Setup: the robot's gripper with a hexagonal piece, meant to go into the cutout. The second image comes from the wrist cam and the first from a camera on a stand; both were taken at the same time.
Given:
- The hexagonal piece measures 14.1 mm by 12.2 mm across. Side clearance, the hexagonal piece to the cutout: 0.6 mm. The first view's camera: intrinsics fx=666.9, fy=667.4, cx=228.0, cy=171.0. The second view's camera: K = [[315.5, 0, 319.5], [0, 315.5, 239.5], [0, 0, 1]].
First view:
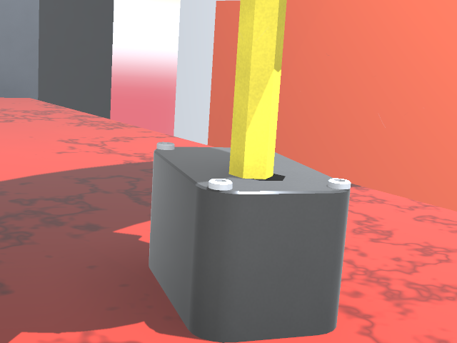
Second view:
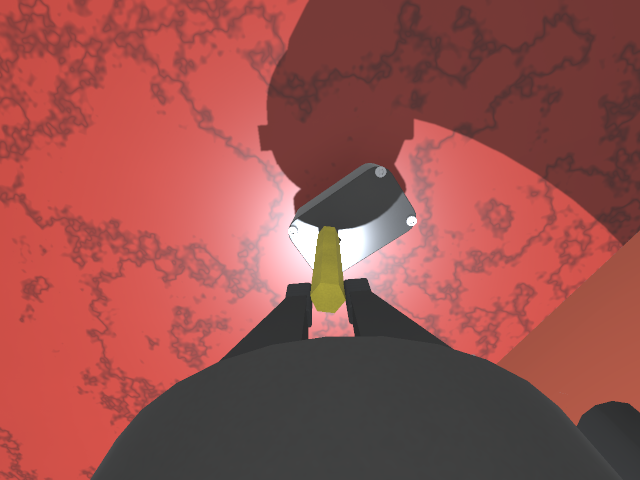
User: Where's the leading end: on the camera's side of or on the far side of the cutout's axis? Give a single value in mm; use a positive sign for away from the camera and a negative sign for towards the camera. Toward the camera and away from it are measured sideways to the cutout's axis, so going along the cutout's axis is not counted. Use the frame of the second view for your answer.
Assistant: -3.7

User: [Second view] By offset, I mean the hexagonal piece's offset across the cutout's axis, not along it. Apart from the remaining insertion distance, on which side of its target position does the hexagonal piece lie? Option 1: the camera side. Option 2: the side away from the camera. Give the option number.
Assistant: 1

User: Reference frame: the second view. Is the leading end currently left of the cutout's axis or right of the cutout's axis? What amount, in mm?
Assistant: left, 0.9 mm

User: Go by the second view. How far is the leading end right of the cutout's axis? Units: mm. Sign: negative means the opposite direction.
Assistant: -0.9

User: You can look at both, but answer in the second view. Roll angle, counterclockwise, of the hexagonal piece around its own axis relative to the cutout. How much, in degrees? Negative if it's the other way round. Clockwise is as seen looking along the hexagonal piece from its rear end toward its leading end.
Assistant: -11.2
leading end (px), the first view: [250, 174]
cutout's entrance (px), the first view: [263, 176]
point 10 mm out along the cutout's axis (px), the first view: [265, 144]
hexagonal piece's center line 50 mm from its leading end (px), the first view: [262, 12]
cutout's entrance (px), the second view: [329, 240]
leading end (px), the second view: [328, 235]
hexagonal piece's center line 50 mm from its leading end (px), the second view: [328, 261]
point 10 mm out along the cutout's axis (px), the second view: [329, 245]
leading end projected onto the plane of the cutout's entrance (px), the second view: [328, 235]
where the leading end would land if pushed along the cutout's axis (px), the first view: [250, 175]

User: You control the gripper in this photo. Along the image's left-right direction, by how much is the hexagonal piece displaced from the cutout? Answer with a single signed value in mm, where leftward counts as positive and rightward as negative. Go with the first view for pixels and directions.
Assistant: +3.9 mm

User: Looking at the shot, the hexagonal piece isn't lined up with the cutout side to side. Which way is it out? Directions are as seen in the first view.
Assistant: Left
